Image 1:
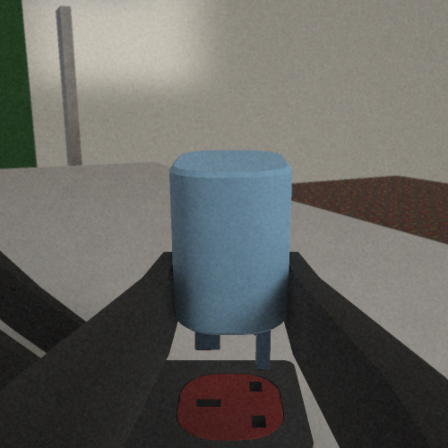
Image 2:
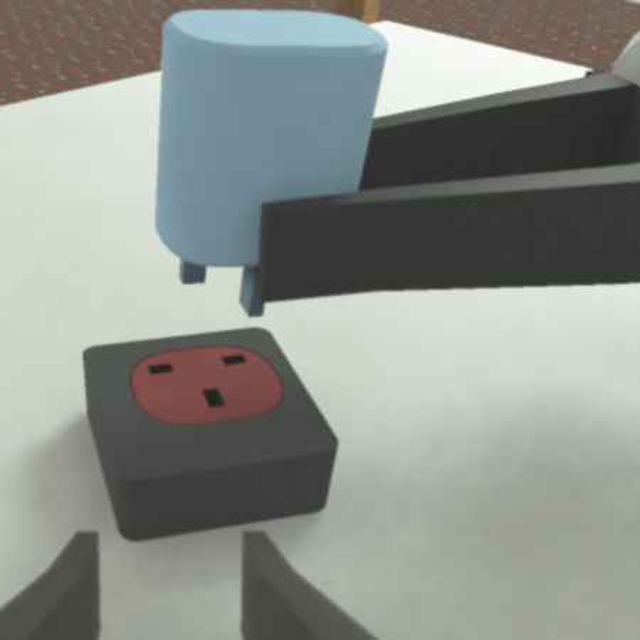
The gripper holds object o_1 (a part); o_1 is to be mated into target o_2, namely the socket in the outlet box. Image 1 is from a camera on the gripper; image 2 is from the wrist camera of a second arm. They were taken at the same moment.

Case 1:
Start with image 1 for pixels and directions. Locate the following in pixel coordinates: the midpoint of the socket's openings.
x=230, y=402
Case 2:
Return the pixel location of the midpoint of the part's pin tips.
x=231, y=347
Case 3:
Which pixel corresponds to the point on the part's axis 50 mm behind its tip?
x=230, y=195
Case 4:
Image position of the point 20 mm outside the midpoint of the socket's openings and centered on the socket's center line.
x=230, y=350
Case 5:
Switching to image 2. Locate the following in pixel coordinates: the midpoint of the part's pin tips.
x=241, y=296
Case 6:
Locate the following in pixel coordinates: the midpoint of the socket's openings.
x=206, y=382
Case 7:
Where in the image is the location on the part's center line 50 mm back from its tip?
x=269, y=84
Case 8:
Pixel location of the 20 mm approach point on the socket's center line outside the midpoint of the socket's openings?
x=209, y=318
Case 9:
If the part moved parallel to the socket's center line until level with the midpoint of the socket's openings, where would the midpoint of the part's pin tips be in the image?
x=235, y=378
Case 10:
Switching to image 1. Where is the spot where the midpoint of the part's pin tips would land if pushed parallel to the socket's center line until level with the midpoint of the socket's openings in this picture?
x=231, y=417
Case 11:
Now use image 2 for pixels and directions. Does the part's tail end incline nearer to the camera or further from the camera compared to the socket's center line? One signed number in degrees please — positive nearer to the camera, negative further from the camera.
-0.7
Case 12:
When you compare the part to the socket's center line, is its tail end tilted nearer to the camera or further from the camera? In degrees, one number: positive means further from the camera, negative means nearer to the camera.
0.7
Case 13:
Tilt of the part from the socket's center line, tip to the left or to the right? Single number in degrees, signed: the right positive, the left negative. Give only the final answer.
-2.6
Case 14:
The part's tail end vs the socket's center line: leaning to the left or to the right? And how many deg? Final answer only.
right, 2.6°
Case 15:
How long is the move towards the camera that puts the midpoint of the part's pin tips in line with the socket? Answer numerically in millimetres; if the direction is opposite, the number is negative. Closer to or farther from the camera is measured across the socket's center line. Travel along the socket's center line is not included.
3.0
